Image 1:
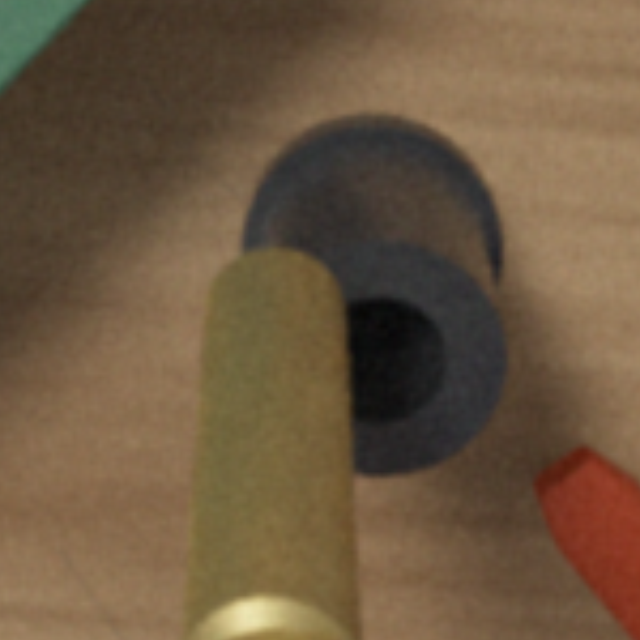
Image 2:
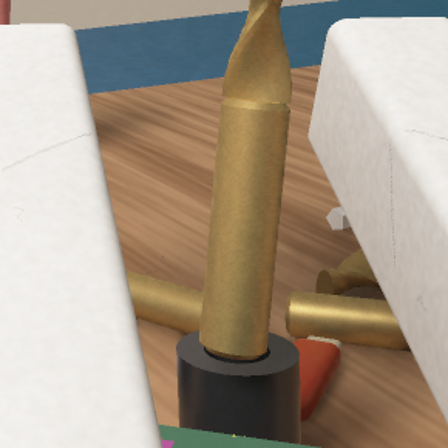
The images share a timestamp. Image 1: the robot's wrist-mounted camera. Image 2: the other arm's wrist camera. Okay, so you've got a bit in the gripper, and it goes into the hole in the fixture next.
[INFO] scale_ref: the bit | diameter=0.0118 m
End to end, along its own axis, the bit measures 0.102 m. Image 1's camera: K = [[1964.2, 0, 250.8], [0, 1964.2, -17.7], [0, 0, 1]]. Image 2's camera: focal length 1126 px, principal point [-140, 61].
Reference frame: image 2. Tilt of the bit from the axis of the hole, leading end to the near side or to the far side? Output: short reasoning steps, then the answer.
If it were straight, the bit would be seen about 66° from end-on
It's seen about 72° from end-on
Its rear end leans 72 - 66 = 6° to the far side, so its leading end points to the near side
=> Near side

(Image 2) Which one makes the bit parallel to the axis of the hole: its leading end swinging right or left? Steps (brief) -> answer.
Leading end at [231, 350]
50 mm back along its center line: [258, 77]
If it were straight, that would be at [224, 80]
The difference has a component of 34.0 px right
At about 5.99 px/mm, that's 34.0 / 5.99 = 5.7 mm
Its rear end leans asin(5.7 / 50) = 7° that way, so its leading end points left
=> Right

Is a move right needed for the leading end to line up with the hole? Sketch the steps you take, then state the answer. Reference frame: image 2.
Leading end at [231, 350], hole at [236, 350]
Gap along the axis ≈ 4.9 mm
Pushed straight in, it lands at [232, 376]
Its miss has a component of 4.9 px left
Scale that way ≈ 5.63 px/mm
Offset = 4.9 / 5.63 = 0.9 mm
=> Yes

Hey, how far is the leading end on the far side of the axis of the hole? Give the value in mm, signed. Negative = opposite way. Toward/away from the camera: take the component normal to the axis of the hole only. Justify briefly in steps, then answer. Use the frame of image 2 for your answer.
Image 2: leading end at [231, 350], hole at [236, 350]
Image 1: leading end at [274, 302], hole at [378, 360]
Let g be the gap along the axis, d the offset away from image 2's camera, and s the offset to the right in image 2
s ≈ -0.9 mm
In image 2 it looks -0.2 mm out along the axis: 0.92 g + 0.4 d = -0.2
In image 1 it looks -8.5 mm across the axis (right is positive): 0.78 d - 0.63 s = -8.5
Solving: g = 4.8 mm, d = -11.6 mm
=> -11.6
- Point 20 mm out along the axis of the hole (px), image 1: [385, 466]
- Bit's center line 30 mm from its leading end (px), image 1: [272, 525]
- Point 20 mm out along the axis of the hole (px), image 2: [234, 250]
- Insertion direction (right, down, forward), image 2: [0.08, 0.98, 0.16]
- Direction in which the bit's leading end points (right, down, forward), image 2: [-0.06, 0.99, 0.09]
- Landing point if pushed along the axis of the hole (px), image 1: [275, 280]
